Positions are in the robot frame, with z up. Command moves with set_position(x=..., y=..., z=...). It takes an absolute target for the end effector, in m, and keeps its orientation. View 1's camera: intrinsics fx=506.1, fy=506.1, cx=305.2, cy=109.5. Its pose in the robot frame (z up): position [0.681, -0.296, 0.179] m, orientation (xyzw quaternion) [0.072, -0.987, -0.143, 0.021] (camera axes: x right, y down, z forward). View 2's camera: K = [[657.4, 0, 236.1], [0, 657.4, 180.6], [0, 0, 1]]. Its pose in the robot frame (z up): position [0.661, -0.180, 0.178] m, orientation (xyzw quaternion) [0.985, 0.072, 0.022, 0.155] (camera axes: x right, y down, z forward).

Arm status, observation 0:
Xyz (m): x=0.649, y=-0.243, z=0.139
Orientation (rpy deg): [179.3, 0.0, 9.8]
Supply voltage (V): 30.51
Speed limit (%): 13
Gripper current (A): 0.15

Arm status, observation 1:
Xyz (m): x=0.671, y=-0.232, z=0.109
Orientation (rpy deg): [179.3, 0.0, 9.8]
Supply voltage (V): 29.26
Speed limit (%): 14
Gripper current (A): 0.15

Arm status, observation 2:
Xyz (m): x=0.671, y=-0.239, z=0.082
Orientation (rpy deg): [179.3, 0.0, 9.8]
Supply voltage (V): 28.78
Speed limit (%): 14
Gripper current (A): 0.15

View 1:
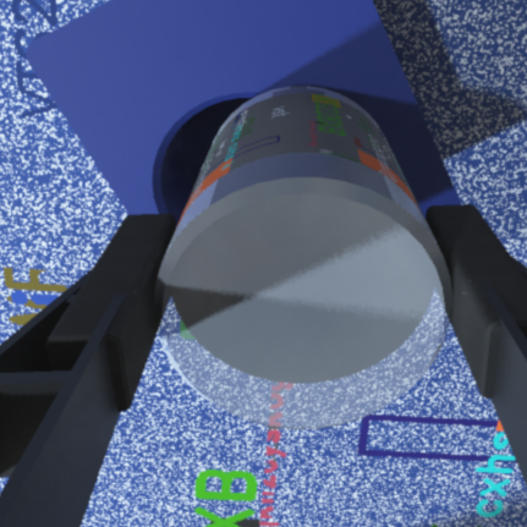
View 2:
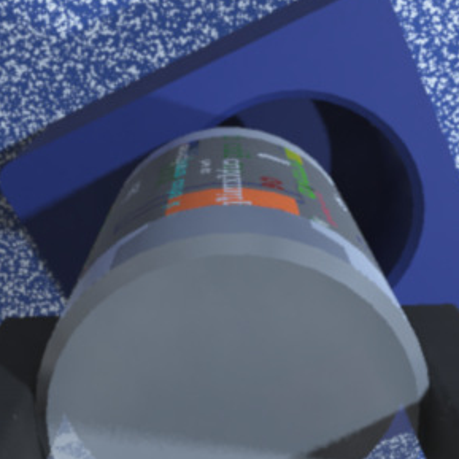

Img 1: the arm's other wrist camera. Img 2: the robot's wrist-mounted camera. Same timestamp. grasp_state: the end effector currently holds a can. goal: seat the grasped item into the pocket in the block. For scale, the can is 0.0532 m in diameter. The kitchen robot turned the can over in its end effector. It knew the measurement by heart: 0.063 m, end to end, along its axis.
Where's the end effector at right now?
x=0.671, y=-0.239, z=0.082
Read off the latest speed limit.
14%
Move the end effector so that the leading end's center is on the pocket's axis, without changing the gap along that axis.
set_position(x=0.685, y=-0.232, z=0.082)
